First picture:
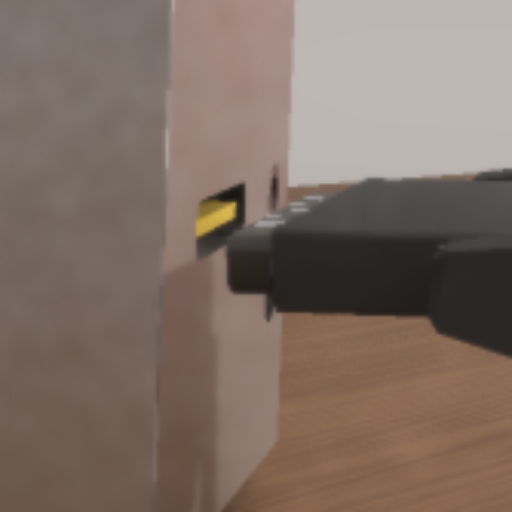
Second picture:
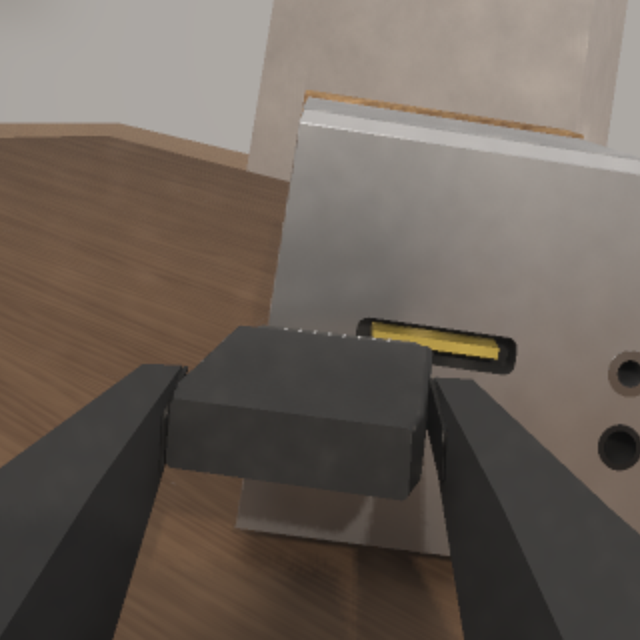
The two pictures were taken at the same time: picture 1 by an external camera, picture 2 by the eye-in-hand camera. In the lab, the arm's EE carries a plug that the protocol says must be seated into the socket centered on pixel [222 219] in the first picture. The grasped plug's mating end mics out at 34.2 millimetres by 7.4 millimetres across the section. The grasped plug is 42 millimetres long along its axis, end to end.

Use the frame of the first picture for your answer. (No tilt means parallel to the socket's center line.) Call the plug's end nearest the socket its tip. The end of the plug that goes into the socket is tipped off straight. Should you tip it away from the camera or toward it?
toward
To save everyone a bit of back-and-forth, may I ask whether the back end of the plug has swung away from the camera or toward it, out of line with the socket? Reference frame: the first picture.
Toward
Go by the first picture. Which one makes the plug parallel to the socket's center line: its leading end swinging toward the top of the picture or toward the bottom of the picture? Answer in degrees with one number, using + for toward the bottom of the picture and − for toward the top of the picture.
-1
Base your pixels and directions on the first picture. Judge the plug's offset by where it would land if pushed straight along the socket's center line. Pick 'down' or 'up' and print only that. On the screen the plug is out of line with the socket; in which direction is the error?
down
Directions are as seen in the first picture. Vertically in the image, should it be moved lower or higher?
Higher
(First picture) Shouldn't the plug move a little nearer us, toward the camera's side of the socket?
No
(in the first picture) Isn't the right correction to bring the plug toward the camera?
No
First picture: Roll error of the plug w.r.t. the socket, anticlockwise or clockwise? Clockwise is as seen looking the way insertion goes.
anticlockwise
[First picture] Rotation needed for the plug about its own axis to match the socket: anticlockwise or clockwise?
clockwise
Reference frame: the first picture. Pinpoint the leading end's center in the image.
(275, 239)
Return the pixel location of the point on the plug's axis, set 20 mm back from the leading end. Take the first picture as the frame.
(424, 243)
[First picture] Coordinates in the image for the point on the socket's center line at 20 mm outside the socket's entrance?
(364, 226)
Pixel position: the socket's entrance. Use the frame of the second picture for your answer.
(436, 346)
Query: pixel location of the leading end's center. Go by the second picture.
(336, 352)
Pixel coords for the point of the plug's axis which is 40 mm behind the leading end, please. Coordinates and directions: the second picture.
(289, 441)
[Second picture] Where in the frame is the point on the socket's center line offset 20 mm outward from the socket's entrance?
(452, 388)
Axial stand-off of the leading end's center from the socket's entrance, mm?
11.2 mm
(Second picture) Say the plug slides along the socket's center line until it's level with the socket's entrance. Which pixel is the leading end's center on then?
(336, 331)
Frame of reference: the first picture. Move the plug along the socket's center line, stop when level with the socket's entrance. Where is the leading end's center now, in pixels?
(189, 234)
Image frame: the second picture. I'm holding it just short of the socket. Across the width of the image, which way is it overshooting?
To the left.
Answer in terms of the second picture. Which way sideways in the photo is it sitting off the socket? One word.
left
